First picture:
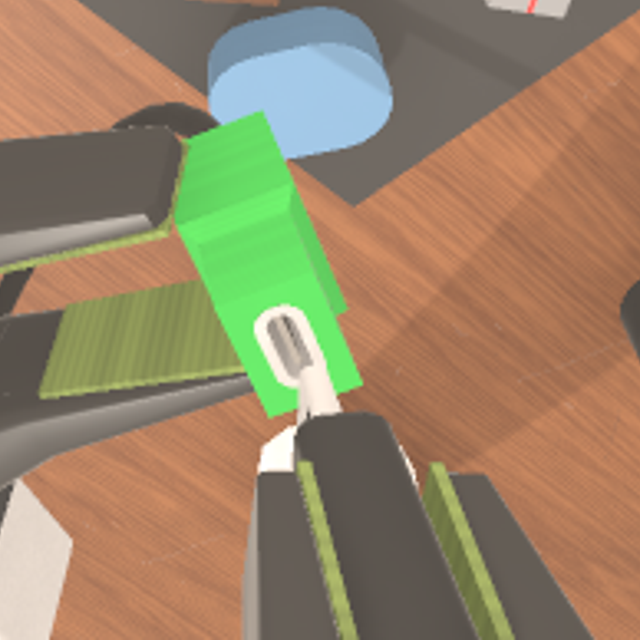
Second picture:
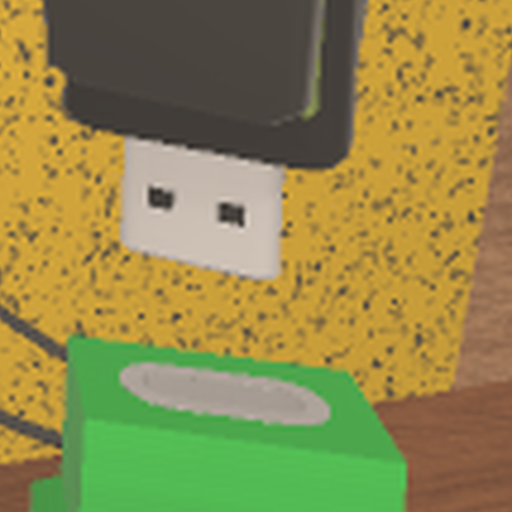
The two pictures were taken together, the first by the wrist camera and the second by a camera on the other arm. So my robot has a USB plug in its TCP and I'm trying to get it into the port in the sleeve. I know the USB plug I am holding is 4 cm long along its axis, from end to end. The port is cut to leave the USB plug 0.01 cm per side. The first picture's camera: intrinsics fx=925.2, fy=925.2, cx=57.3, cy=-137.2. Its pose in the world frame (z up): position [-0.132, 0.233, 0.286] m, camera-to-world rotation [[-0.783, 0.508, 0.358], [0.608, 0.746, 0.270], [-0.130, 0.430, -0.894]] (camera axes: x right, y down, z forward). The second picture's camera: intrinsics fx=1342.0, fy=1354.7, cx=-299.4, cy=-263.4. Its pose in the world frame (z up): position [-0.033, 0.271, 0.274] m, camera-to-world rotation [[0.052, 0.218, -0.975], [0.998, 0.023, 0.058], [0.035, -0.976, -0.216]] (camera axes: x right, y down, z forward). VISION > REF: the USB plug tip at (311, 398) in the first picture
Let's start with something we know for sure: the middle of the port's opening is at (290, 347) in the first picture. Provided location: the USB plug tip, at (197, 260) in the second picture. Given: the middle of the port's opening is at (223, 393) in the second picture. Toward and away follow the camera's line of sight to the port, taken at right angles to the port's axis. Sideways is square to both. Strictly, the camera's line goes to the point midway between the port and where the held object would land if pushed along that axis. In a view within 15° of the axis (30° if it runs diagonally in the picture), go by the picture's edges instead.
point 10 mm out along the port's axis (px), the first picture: (323, 445)
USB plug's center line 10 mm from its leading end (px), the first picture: (350, 512)
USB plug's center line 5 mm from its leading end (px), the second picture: (201, 169)
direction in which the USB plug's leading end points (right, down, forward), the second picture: [-0.04, 1.00, 0.02]
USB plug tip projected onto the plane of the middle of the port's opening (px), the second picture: (189, 385)
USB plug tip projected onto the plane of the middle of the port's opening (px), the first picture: (289, 333)

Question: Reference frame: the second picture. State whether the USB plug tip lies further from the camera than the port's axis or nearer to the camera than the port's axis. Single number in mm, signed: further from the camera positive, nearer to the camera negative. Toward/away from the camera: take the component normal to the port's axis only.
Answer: 0

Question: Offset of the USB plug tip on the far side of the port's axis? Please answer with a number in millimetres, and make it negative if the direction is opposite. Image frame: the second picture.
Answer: 0

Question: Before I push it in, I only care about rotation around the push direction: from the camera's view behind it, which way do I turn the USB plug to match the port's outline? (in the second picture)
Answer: Counterclockwise

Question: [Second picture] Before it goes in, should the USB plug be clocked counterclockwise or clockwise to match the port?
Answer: counterclockwise
